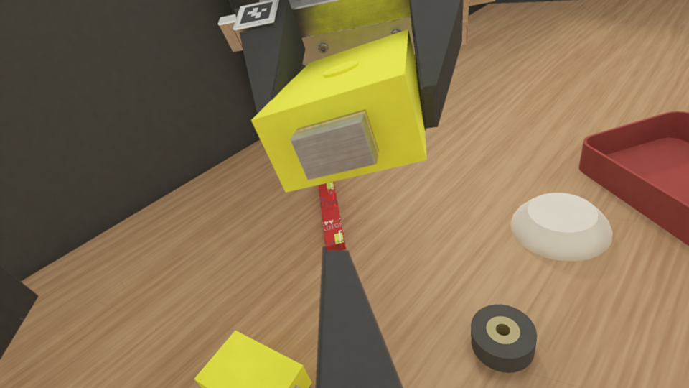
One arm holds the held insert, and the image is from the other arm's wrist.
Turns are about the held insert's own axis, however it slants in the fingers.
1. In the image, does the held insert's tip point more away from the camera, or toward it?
Toward
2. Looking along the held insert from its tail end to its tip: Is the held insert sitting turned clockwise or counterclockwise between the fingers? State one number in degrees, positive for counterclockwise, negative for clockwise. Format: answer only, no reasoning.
-8.1
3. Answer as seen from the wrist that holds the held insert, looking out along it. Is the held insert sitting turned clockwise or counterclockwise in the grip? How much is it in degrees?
Clockwise, 8.1°
